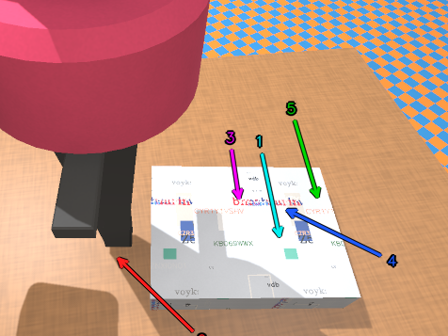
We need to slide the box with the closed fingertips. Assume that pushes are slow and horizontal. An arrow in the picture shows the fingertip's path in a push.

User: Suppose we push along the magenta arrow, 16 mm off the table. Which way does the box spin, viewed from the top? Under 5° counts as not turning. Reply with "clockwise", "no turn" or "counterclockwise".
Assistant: no turn
